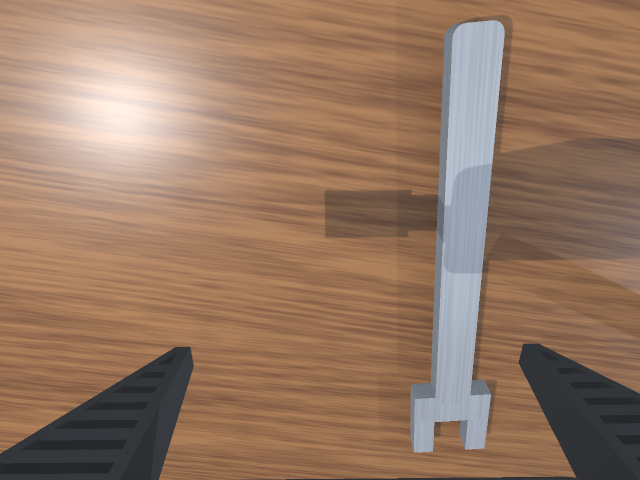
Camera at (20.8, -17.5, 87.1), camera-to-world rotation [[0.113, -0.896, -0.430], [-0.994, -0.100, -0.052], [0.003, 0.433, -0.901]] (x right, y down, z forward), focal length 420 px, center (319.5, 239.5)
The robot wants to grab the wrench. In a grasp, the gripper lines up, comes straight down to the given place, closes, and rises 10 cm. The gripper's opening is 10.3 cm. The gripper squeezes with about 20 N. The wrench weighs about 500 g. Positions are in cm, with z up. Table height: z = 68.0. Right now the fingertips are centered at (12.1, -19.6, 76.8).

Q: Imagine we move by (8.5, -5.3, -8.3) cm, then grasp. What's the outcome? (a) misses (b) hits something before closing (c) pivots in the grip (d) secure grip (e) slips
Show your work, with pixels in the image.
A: Open fingertips: (373, 70) and (623, 67)
Their height above the table: 0.5 cm
Way in: clear.
The fingers overlap it by 0.6 cm from their tips.
Width at the pads: 1.9 cm
Once gripped, the pads press on it head-on.
Weight: about 500 g
Center of mass: (455, 300), 11.3 cm horizontally from the middle of where it's gripped
That's more twist than the pads can resist.
Answer: c

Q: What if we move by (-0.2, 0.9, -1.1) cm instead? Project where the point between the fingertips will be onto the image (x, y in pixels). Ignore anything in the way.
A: (327, 335)

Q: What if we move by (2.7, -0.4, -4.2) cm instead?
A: (367, 225)

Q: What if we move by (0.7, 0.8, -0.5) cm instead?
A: (333, 325)

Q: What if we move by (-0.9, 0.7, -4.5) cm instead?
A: (328, 297)
